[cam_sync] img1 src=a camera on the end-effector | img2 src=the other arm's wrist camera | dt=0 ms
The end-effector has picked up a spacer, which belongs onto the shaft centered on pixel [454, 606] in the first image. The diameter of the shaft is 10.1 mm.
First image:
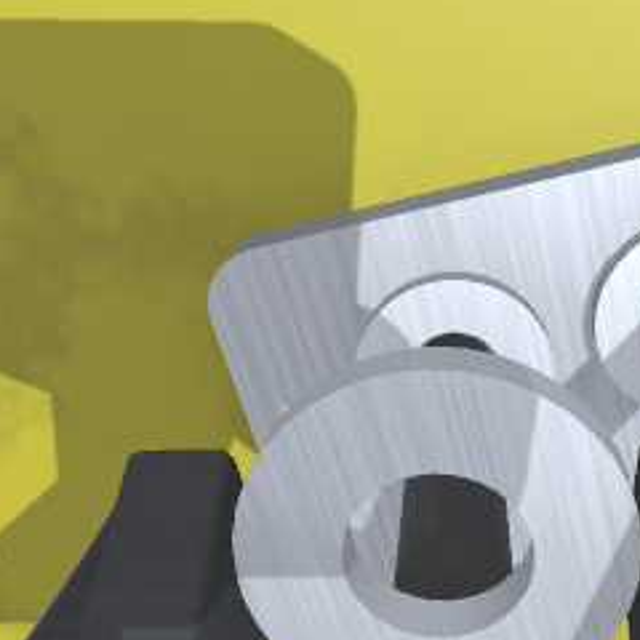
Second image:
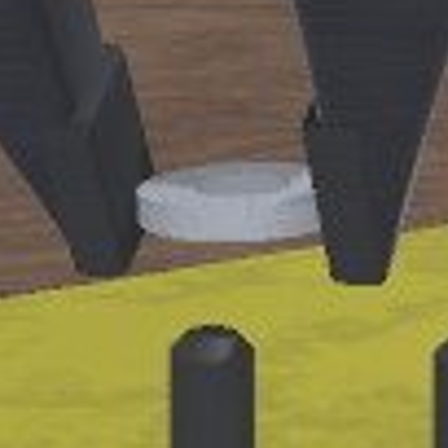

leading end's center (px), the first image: (441, 525)
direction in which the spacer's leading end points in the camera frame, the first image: [-0.01, -0.40, 0.91]
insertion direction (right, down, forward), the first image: [-0.05, -0.41, 0.91]
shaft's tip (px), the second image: (210, 332)
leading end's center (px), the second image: (243, 217)
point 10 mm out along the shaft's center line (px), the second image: (209, 249)
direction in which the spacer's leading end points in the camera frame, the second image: [0.04, 0.97, 0.25]
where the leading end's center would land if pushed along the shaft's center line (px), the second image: (244, 301)
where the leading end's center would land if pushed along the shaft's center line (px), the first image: (443, 452)

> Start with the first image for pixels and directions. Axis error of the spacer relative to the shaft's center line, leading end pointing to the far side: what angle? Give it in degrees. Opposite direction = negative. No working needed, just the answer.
0

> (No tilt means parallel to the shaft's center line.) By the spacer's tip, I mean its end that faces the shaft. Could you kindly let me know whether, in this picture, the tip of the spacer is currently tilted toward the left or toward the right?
The tip is tilted toward the right.

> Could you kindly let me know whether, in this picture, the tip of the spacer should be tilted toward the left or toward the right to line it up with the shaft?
The tip should be tilted toward the left.

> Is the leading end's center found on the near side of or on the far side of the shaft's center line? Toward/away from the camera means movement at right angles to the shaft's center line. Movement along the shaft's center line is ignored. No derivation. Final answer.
near side

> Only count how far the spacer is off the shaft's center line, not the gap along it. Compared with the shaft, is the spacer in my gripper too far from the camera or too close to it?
It's too close to the camera.

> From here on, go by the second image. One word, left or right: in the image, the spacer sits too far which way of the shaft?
right

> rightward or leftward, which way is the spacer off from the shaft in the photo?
rightward
